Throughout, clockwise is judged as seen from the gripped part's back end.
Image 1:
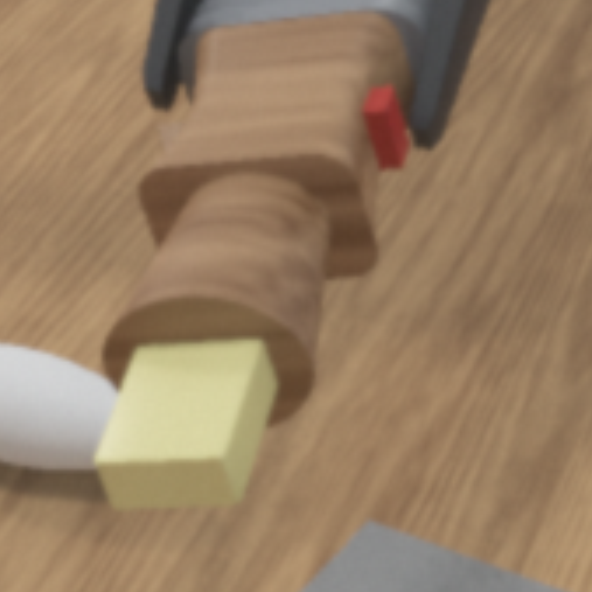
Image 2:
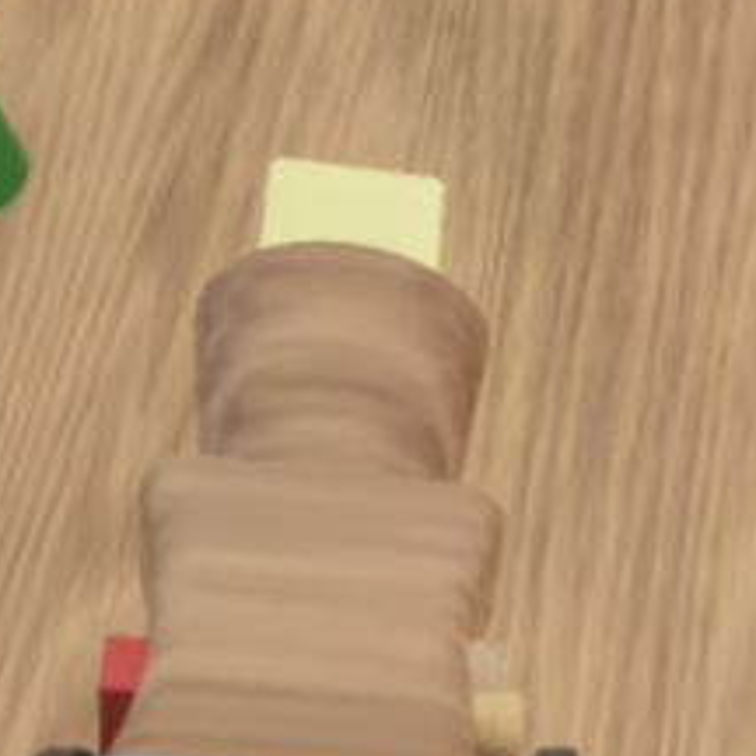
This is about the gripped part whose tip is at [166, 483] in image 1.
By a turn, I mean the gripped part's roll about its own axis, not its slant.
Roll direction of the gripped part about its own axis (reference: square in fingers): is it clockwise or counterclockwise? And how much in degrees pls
Clockwise, 13 deg
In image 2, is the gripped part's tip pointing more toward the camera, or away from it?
Away
